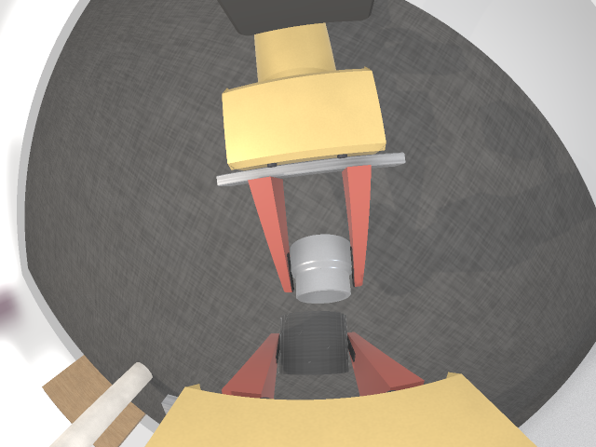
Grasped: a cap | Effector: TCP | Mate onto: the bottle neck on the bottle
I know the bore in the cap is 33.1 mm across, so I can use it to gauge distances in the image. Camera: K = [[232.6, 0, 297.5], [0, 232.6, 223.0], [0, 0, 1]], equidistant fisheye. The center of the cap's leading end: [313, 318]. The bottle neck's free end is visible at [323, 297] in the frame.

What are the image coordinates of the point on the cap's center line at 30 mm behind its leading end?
[314, 370]
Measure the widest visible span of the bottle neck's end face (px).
53 px
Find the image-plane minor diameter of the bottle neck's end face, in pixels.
13 px
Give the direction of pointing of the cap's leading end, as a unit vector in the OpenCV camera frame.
[0.00, -0.82, 0.57]
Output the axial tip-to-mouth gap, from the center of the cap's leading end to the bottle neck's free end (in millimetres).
12 mm
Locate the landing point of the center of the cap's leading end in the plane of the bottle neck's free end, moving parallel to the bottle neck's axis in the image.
[312, 297]
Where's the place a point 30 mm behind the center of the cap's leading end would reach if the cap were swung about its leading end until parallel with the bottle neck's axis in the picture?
[315, 369]
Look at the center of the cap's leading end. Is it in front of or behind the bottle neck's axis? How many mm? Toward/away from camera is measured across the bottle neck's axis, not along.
Unclear from this view: probably between 9 mm in front and 2 mm behind. I'd look again from closer, or from another side.
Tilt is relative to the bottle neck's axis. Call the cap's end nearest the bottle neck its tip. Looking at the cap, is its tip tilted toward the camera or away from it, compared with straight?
away
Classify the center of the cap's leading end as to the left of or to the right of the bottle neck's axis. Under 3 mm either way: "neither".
left
